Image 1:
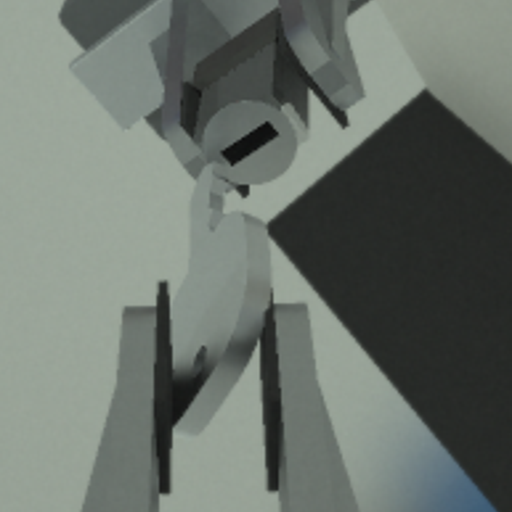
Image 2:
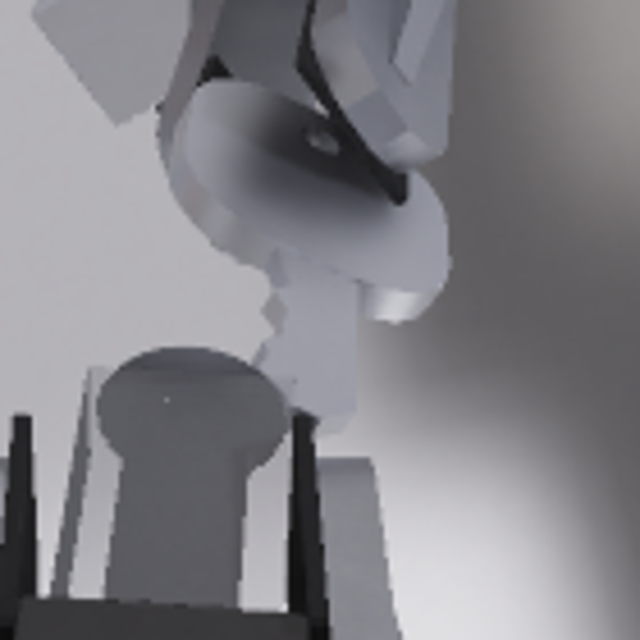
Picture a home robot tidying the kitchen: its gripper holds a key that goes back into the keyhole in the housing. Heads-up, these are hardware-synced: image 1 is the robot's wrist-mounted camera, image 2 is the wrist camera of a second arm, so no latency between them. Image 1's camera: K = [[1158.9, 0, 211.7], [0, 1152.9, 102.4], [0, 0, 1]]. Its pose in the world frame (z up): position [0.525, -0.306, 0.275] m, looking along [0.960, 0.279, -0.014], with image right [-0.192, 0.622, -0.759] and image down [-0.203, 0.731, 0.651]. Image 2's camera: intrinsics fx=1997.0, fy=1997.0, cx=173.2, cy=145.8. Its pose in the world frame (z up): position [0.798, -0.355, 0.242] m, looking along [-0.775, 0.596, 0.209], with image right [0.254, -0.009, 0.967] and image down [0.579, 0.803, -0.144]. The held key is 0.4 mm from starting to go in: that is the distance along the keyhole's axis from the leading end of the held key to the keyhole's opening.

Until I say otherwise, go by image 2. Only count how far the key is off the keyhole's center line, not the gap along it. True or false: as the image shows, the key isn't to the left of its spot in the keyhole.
True
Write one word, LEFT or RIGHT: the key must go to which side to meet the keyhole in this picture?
LEFT
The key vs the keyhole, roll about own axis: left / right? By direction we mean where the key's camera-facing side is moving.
right
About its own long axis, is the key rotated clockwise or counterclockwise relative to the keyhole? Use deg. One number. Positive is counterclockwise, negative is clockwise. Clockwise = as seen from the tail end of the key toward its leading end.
+25
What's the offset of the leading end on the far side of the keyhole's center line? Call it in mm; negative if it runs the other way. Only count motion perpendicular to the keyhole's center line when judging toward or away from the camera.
0
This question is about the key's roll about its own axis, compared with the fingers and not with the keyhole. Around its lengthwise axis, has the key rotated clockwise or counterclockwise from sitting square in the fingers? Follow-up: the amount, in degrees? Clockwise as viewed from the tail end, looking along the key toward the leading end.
clockwise, 27 degrees
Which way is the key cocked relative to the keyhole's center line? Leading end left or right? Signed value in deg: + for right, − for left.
0
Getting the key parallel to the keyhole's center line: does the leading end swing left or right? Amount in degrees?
0 degrees
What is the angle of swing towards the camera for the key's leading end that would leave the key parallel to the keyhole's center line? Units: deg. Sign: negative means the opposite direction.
-8
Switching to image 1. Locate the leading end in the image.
(208, 174)
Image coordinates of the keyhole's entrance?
(249, 143)
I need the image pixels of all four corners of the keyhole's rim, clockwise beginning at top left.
(220, 152), (267, 120), (280, 134), (232, 166)
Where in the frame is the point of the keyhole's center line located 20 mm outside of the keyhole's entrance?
(244, 207)
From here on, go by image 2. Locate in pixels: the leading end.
(300, 423)
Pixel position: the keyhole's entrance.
(191, 417)
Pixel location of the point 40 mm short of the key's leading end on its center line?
(312, 166)
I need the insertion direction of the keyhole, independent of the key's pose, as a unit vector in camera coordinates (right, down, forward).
[-0.08, 0.59, -0.80]
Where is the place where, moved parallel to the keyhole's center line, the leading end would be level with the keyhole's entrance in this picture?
(299, 426)
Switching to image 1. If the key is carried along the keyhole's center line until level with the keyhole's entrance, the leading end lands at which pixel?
(208, 173)
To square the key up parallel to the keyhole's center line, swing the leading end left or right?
right
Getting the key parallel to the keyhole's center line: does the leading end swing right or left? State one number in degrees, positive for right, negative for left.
+5
